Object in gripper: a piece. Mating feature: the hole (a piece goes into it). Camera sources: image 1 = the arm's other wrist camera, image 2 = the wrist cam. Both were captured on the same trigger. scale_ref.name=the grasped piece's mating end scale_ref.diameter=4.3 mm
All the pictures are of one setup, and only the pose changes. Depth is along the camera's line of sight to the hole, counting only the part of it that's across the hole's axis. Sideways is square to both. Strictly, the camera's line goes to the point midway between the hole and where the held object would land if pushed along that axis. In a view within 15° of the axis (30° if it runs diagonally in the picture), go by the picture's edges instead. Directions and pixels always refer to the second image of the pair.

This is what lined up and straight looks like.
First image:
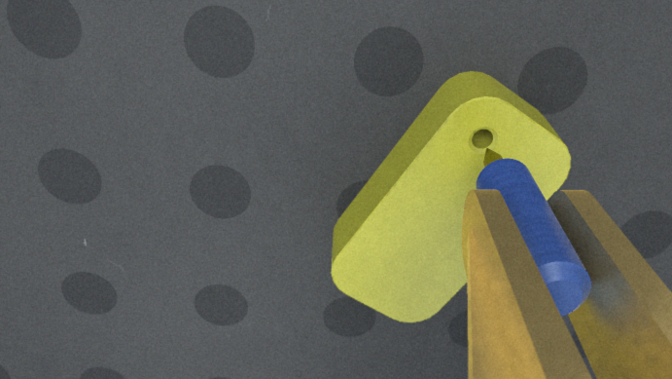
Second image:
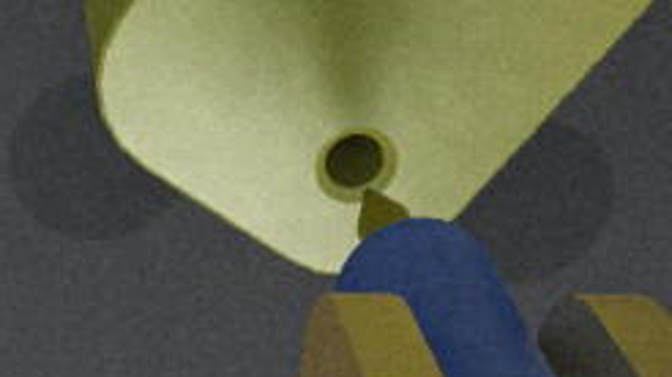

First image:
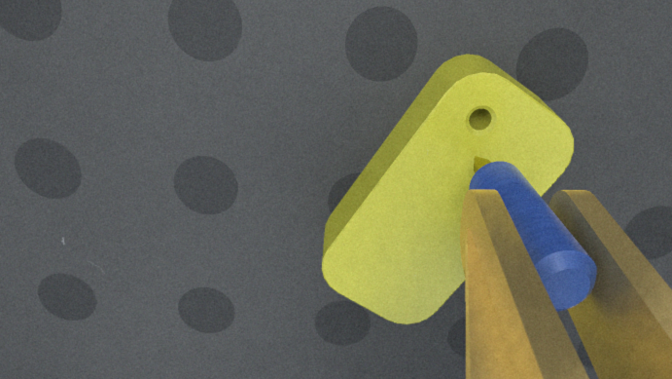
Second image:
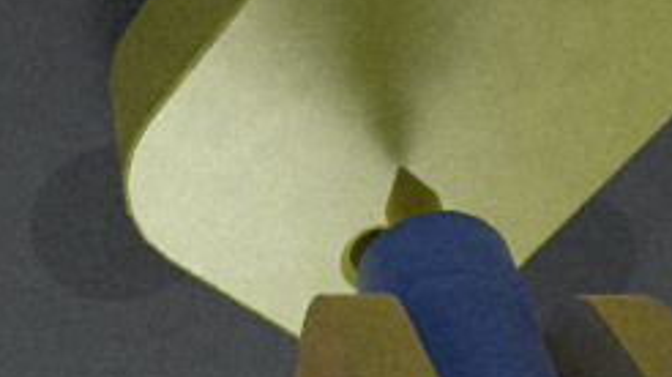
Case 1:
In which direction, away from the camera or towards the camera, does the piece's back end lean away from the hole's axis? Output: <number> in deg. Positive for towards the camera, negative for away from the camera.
2
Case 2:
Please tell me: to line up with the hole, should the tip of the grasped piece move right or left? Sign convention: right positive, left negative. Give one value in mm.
-4
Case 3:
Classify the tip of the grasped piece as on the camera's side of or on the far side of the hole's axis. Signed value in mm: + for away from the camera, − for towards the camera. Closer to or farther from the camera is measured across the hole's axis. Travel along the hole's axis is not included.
-8
